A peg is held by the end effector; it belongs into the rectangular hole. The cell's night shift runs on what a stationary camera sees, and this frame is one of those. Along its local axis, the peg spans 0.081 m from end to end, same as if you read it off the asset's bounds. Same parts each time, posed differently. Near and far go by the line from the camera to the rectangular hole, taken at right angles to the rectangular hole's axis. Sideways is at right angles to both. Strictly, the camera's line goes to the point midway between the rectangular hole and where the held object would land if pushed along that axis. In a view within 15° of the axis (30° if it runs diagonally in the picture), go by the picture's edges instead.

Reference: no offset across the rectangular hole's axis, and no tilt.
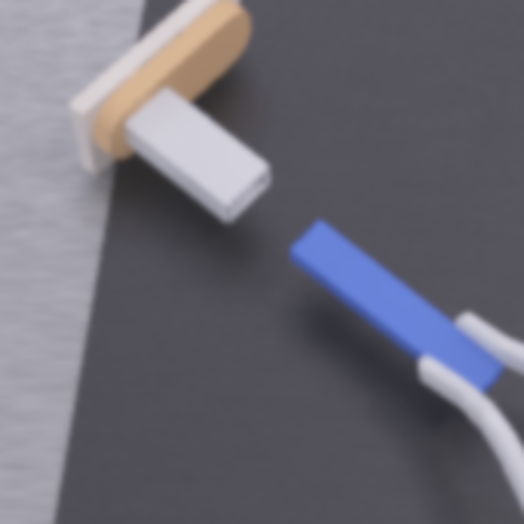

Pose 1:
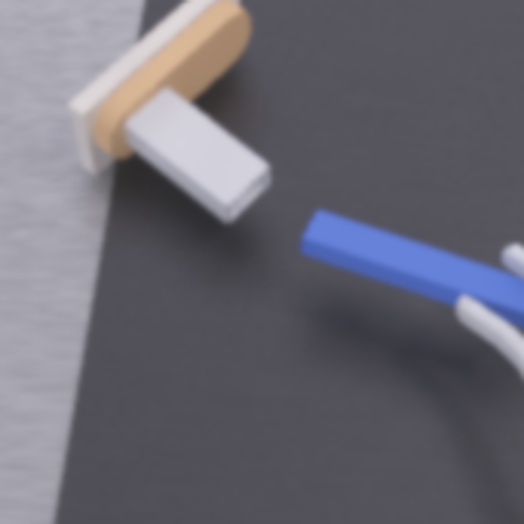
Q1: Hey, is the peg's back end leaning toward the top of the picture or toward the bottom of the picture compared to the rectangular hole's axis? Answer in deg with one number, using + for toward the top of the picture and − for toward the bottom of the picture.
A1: 19
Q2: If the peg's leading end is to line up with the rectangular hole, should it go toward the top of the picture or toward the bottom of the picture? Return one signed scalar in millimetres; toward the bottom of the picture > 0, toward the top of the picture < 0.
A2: 2.9
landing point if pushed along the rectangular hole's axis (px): [248, 183]

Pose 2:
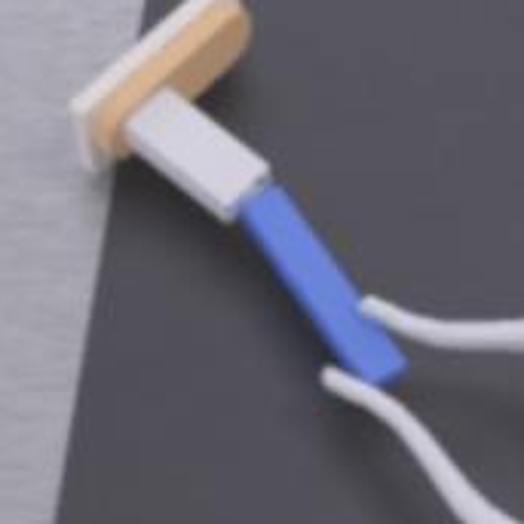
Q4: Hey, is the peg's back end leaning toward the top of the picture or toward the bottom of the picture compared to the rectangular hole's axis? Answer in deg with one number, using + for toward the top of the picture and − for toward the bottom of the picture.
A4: -14
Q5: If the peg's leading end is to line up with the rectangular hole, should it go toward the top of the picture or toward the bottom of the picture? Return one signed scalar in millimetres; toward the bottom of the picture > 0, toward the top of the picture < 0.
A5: 0.8
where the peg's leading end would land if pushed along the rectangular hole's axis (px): [252, 194]

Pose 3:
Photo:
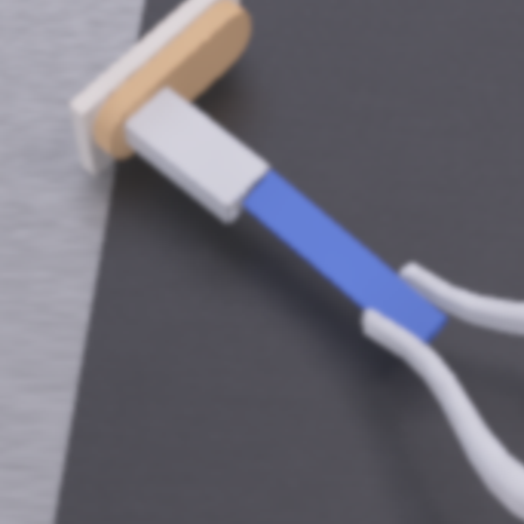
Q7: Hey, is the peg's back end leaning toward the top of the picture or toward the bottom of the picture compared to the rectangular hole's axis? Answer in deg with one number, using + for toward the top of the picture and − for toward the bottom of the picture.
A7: -2
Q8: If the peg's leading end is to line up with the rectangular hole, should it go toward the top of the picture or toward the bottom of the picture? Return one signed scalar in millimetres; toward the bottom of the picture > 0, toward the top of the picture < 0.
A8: 3.7
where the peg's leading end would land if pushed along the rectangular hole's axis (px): [257, 187]

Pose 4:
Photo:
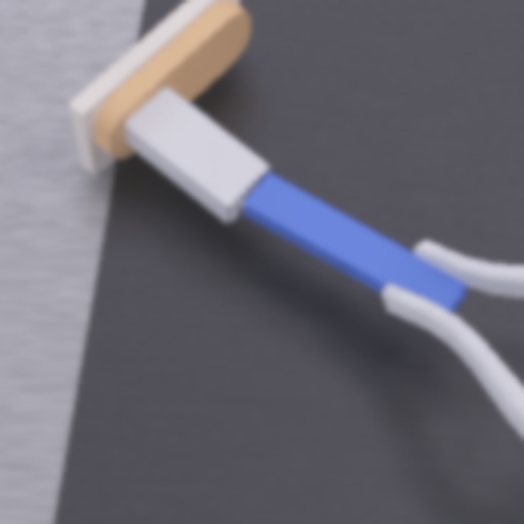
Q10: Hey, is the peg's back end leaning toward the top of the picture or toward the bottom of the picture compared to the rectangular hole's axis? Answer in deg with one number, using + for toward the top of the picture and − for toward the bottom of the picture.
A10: 8
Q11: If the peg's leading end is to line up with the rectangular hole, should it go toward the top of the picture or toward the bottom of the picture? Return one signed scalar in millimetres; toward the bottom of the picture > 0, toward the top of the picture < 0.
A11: 1.9
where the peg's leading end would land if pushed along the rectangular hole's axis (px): [251, 189]

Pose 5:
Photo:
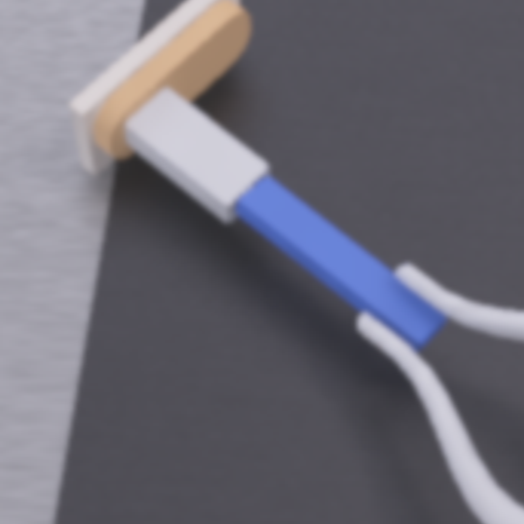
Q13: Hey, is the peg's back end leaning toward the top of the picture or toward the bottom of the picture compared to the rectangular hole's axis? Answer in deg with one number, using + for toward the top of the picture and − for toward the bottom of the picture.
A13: 0
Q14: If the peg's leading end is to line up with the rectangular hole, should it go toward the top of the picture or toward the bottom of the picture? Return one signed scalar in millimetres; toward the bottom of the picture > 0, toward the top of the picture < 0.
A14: 0.8
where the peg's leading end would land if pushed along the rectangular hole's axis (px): [248, 191]

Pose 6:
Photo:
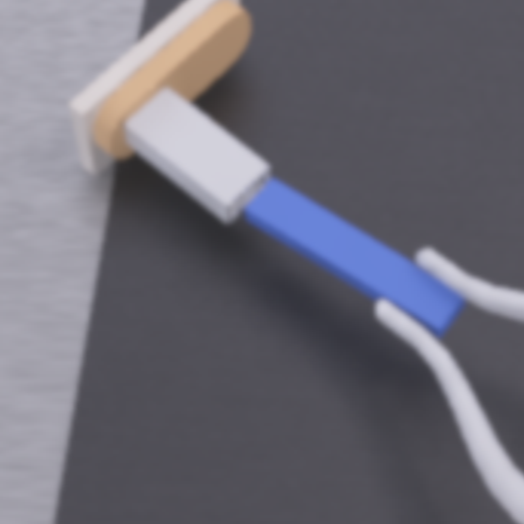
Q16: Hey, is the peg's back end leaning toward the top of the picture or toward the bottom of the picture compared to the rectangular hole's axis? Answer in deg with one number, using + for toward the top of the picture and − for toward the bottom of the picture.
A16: 6
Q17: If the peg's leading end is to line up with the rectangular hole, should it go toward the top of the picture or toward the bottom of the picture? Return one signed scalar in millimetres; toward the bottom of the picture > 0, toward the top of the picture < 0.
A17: 1.2
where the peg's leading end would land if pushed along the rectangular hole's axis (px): [248, 190]

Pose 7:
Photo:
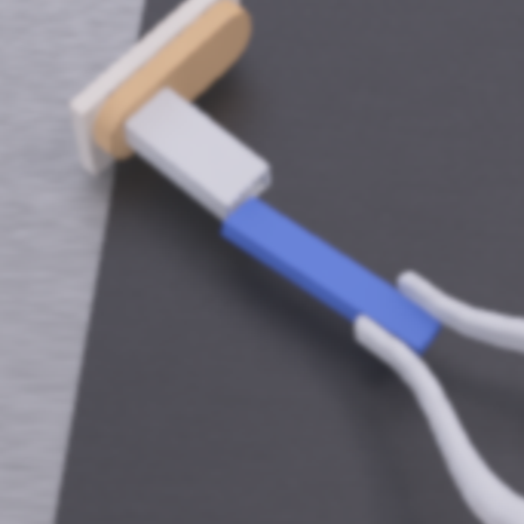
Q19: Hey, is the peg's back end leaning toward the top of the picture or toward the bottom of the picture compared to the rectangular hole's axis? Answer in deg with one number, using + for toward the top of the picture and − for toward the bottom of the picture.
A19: 5
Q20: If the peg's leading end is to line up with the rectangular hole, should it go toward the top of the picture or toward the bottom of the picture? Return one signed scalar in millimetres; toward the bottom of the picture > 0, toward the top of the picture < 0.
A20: -7.9
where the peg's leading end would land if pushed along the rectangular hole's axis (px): [234, 212]
